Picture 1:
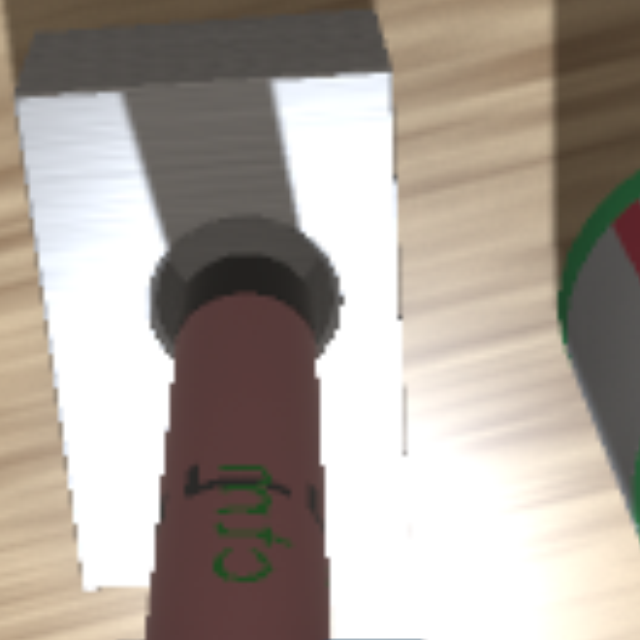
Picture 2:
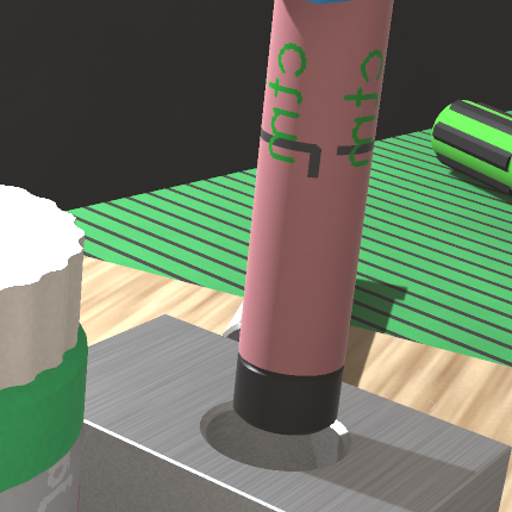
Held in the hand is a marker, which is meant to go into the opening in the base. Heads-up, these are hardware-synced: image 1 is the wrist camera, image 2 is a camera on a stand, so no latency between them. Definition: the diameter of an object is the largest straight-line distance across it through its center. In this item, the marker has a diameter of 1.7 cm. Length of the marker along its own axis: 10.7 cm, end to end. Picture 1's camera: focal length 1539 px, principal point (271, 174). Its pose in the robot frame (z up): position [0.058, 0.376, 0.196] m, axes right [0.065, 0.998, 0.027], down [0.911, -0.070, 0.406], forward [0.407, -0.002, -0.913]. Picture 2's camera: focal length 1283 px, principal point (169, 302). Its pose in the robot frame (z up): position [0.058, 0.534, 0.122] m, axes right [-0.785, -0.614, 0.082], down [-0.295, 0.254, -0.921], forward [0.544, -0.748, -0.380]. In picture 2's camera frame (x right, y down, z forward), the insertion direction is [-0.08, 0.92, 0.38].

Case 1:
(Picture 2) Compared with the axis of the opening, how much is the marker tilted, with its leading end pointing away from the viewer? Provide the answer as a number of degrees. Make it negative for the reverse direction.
-2

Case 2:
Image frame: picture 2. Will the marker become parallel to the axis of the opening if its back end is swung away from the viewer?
No

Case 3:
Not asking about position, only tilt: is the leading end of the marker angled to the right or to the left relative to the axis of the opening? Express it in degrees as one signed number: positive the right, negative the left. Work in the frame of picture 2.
1

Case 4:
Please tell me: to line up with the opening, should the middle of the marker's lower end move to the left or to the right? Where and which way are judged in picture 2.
Left
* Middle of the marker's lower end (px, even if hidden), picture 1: (247, 309)
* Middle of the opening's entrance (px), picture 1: (245, 304)
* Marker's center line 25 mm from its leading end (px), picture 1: (244, 426)
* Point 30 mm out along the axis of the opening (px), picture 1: (248, 436)
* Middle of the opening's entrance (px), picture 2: (275, 432)
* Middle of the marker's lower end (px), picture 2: (284, 414)
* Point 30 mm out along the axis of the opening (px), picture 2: (297, 262)
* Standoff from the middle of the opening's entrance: 4 mm
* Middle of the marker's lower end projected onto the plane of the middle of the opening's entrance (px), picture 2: (281, 436)
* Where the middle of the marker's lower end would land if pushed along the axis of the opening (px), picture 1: (246, 294)
